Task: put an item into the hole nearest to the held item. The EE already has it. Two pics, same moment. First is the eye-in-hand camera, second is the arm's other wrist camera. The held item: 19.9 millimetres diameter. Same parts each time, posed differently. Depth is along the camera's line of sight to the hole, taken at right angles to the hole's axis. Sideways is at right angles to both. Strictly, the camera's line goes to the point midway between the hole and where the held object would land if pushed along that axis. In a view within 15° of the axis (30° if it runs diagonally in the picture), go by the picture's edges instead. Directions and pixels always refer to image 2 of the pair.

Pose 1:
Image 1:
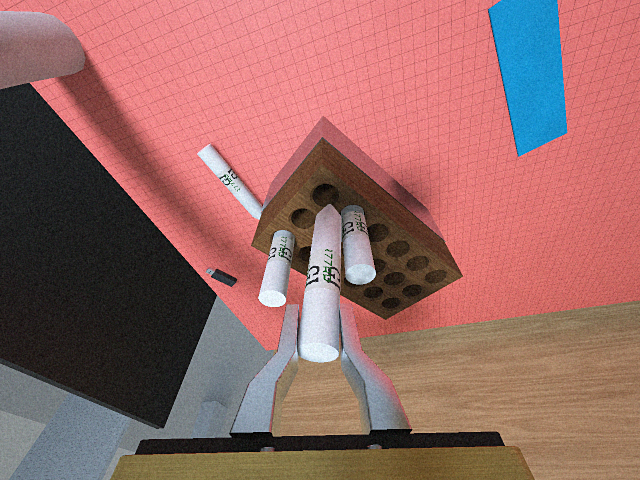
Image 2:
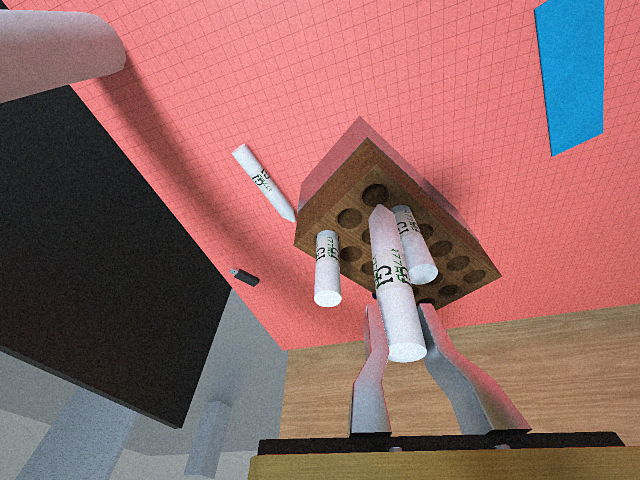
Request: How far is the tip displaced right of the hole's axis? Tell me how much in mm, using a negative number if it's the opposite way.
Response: 0.8
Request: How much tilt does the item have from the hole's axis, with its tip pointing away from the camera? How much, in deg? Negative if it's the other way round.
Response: 0

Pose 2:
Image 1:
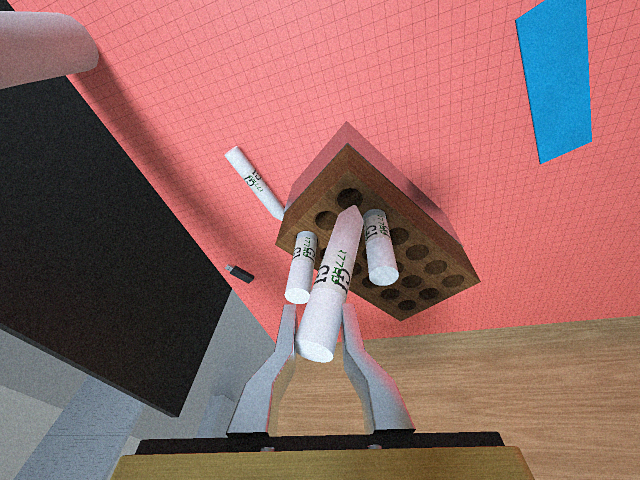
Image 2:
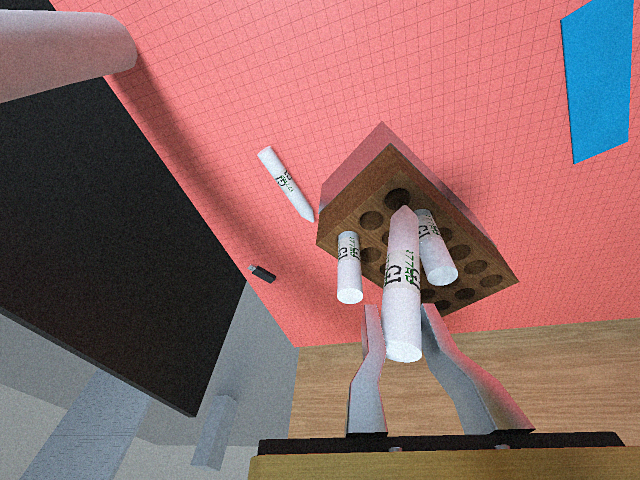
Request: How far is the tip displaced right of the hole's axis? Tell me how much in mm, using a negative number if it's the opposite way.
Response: 3.3

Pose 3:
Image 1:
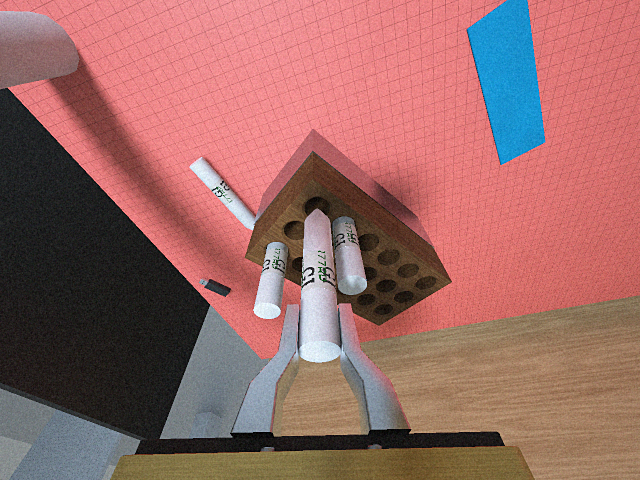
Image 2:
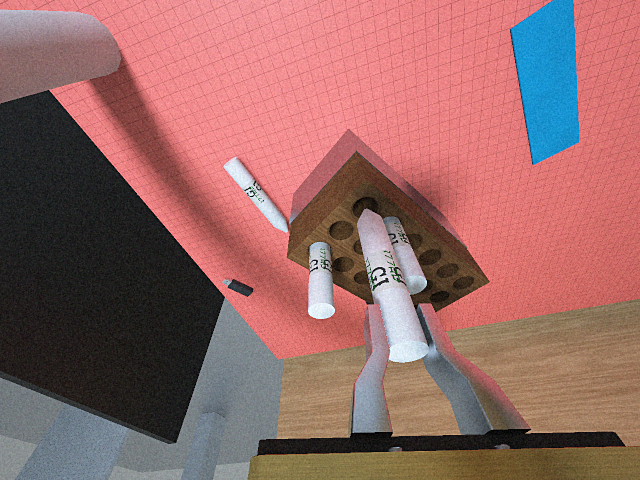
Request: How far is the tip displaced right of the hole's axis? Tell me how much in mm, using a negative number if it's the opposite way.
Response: 0.0
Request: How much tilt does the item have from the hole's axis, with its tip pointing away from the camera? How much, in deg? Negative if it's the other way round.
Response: 0

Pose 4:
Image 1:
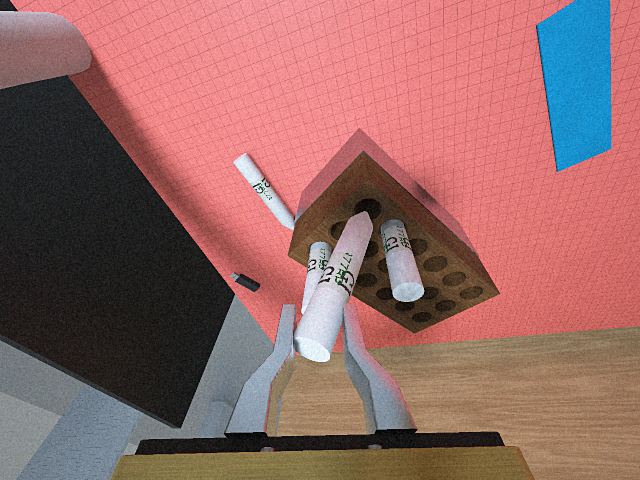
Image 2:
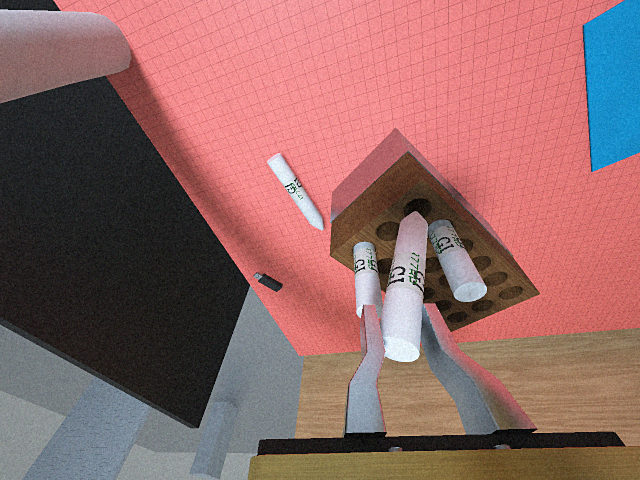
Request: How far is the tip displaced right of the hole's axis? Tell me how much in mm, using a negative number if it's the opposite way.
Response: -2.6

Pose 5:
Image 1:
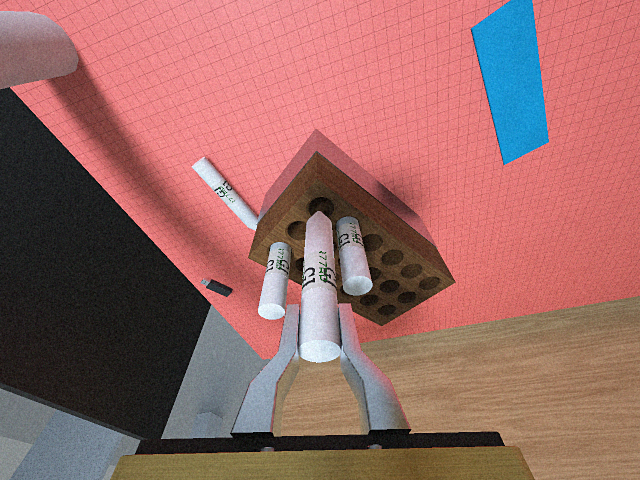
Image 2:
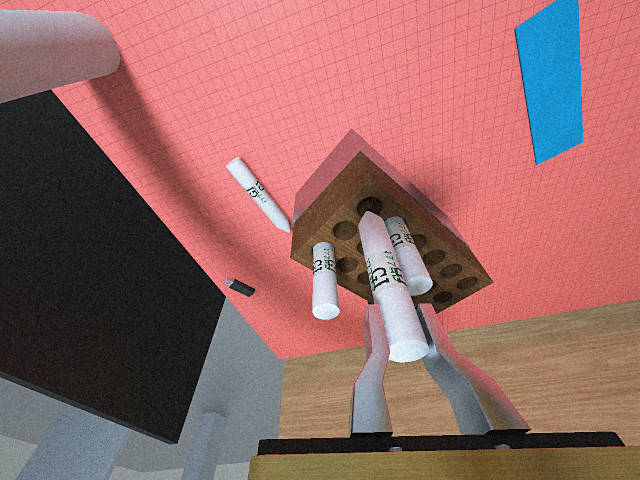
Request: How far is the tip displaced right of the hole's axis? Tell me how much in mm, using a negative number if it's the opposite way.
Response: -2.7
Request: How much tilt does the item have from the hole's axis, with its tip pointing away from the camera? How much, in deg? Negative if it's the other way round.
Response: 1

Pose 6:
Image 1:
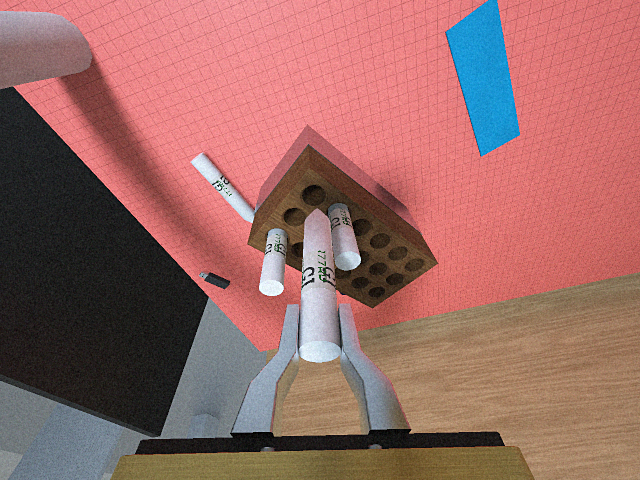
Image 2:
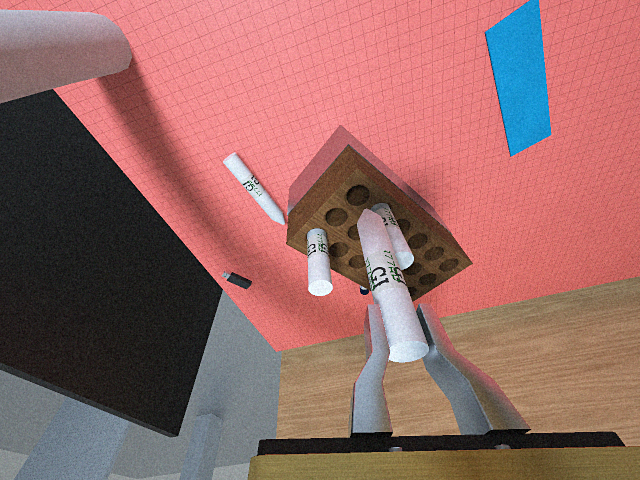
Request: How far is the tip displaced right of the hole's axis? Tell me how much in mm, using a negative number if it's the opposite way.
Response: 2.4
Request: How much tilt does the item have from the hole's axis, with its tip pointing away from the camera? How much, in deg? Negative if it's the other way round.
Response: 1
